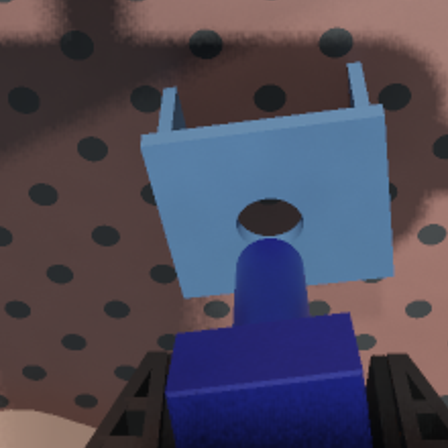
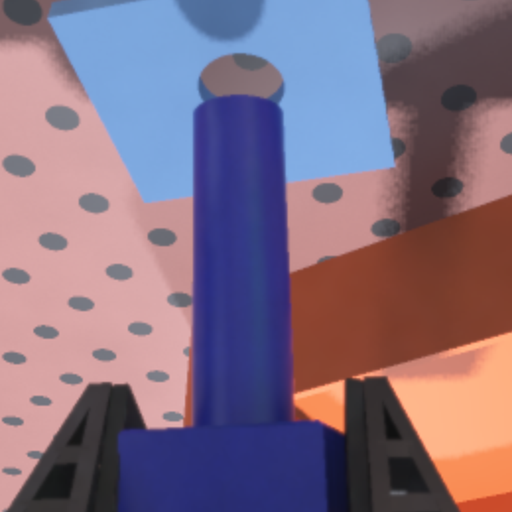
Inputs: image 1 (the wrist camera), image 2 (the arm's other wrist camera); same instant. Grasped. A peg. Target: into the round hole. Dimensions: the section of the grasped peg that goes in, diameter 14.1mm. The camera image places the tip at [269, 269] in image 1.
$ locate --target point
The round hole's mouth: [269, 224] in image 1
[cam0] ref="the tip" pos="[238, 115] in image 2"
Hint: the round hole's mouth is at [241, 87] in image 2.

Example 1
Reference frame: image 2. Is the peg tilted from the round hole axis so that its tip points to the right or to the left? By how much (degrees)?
Left, 4°
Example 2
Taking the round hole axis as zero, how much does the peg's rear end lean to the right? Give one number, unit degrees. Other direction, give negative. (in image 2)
4
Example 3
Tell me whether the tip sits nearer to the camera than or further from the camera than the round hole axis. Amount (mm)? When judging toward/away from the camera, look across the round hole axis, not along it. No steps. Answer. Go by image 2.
Nearer, 3.3 mm
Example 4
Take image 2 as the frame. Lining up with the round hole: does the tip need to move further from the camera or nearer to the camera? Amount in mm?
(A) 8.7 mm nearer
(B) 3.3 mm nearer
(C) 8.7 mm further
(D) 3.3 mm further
D
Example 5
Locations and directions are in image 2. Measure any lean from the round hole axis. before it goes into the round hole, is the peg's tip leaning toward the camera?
yes
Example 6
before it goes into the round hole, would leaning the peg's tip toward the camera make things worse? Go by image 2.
yes
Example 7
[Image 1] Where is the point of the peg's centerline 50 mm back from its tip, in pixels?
[274, 404]
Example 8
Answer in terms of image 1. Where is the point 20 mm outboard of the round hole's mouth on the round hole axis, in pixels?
[272, 292]
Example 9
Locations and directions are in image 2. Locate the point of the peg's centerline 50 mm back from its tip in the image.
[244, 449]
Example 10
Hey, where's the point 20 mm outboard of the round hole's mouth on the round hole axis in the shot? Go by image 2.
[236, 175]
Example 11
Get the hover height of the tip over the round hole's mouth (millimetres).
10.4 mm
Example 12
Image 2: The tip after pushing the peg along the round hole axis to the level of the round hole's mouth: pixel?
[240, 72]
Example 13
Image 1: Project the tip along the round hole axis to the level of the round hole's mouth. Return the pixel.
[268, 235]
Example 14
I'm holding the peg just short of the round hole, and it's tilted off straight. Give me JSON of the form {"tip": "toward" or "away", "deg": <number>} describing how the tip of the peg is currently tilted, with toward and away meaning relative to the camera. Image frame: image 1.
{"tip": "away", "deg": 21}
